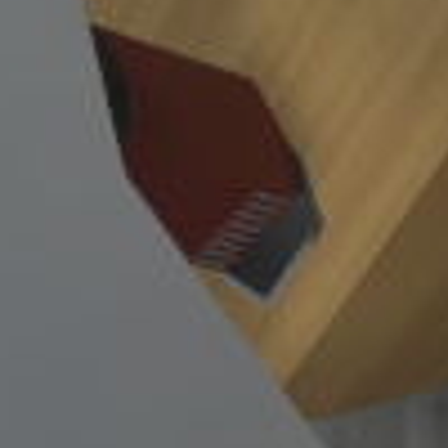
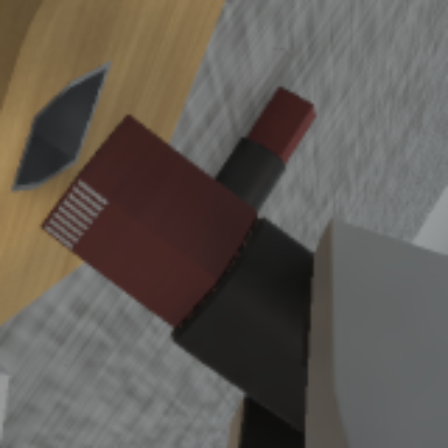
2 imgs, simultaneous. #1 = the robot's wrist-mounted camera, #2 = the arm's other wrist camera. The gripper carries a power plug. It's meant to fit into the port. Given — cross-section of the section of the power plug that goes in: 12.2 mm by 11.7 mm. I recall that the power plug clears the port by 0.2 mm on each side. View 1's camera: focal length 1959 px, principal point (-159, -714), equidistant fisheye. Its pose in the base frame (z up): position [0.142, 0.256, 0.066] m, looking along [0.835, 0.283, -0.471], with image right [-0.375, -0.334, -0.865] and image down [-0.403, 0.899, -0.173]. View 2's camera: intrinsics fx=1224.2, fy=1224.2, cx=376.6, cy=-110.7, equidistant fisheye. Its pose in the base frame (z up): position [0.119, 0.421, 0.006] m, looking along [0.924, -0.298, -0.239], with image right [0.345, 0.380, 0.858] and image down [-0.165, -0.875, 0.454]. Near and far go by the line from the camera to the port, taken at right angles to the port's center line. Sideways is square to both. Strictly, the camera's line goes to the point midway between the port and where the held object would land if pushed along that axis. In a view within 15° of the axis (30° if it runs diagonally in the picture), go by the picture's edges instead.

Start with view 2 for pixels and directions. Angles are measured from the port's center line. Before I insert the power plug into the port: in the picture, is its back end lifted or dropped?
Dropped
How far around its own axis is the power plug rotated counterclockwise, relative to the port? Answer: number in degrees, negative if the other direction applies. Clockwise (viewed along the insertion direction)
-1
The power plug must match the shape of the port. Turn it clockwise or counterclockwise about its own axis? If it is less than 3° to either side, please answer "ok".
ok
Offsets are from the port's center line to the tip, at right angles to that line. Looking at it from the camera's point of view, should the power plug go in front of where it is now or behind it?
front
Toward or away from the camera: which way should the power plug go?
Toward the camera
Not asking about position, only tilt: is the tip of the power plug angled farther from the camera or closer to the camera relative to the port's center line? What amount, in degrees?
Closer, 17°
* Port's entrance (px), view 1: (252, 209)
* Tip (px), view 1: (233, 183)
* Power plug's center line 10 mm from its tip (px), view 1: (138, 155)
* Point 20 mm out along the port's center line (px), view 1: (46, 236)
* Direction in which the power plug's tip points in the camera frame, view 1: [0.81, 0.46, 0.36]
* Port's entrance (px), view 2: (59, 132)
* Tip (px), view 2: (80, 174)
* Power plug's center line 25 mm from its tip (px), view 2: (270, 316)
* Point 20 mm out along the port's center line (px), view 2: (217, 234)
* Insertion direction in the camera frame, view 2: [-0.86, -0.45, 0.24]
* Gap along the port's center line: 4 mm
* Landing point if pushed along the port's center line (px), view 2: (52, 156)
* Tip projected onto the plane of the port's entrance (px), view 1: (269, 178)
